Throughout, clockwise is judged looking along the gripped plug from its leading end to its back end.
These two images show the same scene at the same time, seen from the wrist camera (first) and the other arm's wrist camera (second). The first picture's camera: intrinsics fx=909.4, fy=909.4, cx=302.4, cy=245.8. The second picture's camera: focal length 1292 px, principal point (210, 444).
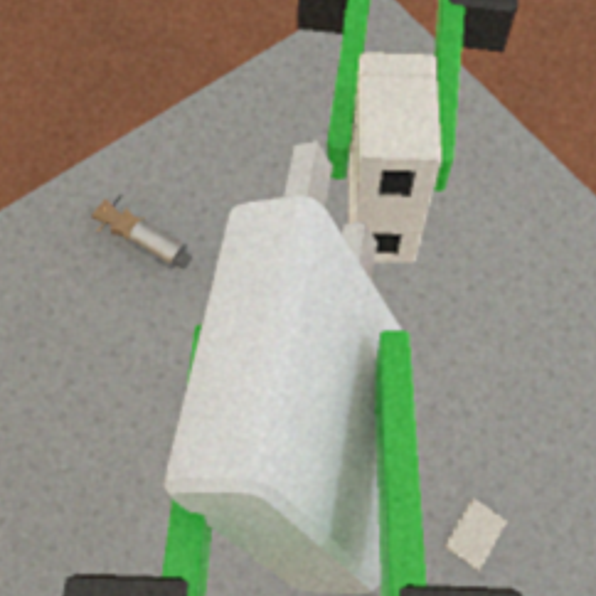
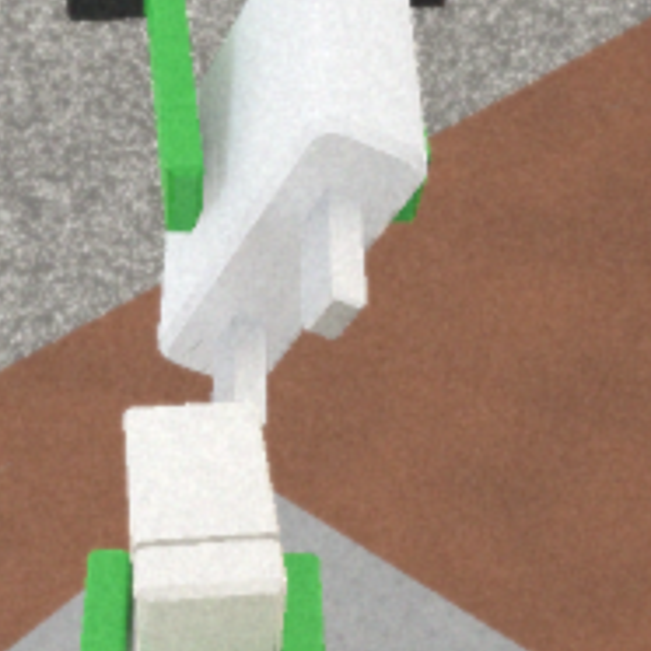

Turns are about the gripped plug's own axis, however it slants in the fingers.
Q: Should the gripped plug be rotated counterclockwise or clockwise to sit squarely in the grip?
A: counterclockwise

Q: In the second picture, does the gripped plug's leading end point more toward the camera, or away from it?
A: toward

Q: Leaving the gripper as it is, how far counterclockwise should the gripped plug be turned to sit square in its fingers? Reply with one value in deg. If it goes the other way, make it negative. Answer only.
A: +24.4
